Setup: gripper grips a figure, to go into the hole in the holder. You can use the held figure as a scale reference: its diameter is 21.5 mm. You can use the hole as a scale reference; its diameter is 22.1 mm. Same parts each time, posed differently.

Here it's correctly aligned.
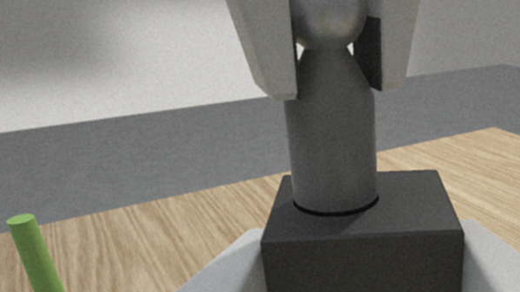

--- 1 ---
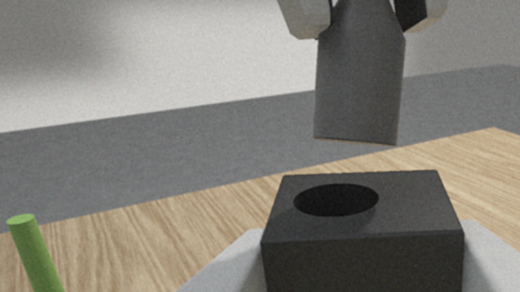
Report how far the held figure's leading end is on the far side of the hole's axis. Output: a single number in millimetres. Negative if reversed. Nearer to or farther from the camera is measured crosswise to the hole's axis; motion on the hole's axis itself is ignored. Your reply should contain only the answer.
3
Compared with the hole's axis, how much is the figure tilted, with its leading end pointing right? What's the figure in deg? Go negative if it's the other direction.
-8
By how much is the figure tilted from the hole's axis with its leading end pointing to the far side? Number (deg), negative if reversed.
-18
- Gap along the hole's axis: 14 mm

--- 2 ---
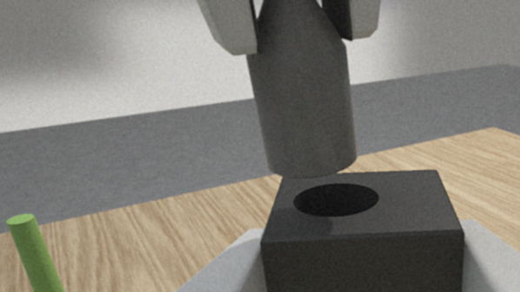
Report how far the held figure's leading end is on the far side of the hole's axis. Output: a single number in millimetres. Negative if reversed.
-4
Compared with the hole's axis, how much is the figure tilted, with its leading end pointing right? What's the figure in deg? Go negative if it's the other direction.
3
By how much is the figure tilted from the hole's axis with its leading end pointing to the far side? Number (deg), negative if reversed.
2
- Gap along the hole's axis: 12 mm

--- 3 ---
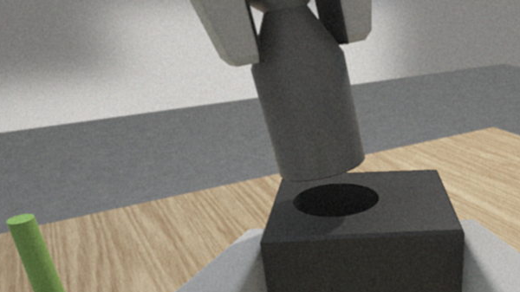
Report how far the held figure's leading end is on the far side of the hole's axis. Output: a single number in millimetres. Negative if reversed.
-1
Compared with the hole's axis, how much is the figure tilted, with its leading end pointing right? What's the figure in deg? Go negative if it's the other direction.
9
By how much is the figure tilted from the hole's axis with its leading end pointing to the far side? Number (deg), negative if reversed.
-4
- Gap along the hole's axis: 9 mm

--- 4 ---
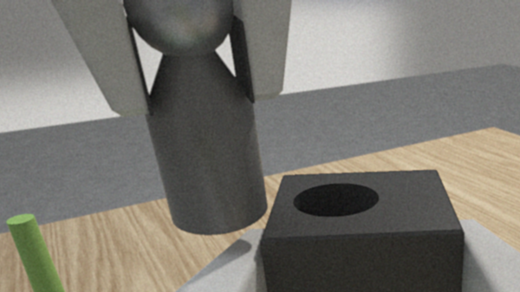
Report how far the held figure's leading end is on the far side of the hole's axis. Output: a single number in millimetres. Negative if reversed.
-6
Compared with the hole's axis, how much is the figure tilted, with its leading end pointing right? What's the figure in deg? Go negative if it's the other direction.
0
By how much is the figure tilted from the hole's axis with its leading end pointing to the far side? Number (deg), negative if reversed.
4
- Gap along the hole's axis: 2 mm
